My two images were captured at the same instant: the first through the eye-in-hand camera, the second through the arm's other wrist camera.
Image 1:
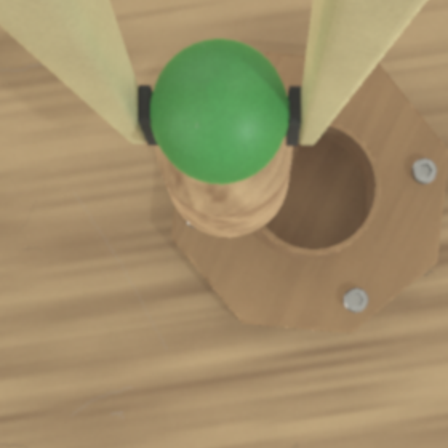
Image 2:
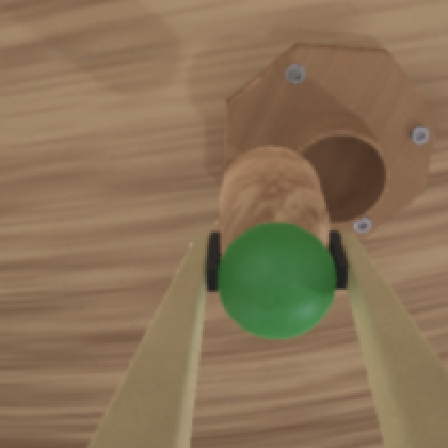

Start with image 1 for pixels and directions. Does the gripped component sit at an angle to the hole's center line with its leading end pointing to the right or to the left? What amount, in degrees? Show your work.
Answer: Leading end at (228, 177)
50 mm back along its center line: (218, 105)
If it were straight, that would be at (227, 129)
The difference has a component of 8.5 px to the left
At about 5.8 px/mm, that's 8.5 / 5.8 = 1.5 mm
Its back end leans asin(1.5 / 50) = 2° that way, so its leading end points to the right
Answer: right, 2°

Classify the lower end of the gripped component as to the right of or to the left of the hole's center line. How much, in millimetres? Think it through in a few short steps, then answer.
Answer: Leading end at (228, 177), hole at (314, 187)
Gap along the axis ≈ 7.4 mm
Pushed straight in, it lands at (228, 182)
Its miss has a component of 85.8 px to the left
Scale that way ≈ 4.26 px/mm
Offset = 85.8 / 4.26 = 20.1 mm
Answer: left, 20.1 mm

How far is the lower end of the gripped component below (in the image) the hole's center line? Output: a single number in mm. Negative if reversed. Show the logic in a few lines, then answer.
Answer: Leading end at (228, 177), hole at (314, 187)
Gap along the axis ≈ 7.4 mm
Pushed straight in, it lands at (228, 182)
Its miss has a component of 4.4 px toward the top of the picture
Scale that way ≈ 4.32 px/mm
Offset = 4.4 / 4.32 = 1.0 mm
Answer: -1.0

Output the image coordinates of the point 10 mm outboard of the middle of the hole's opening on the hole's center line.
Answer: (318, 180)

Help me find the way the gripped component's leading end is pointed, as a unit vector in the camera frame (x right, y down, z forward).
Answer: [0.02, 0.01, 1.00]

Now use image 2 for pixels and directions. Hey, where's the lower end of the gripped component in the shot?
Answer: (270, 192)

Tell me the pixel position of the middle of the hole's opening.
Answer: (337, 180)

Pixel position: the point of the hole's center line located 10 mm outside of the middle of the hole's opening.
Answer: (343, 197)

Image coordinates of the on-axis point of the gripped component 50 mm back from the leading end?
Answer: (277, 291)

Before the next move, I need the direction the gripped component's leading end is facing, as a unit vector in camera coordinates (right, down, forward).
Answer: [-0.03, -0.22, 0.98]

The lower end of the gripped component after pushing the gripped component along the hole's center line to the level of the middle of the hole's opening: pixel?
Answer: (269, 180)

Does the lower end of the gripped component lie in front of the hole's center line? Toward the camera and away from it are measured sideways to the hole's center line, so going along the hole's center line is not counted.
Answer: yes
